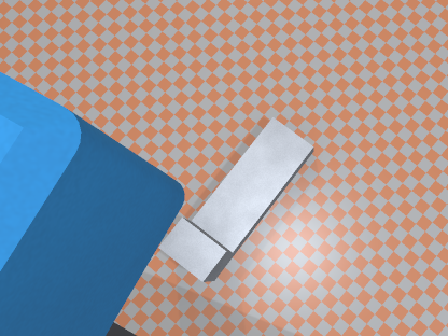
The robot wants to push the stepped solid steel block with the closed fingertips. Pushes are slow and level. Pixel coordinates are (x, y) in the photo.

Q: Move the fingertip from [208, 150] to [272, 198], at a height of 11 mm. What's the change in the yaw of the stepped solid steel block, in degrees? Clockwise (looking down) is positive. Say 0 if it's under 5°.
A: 44
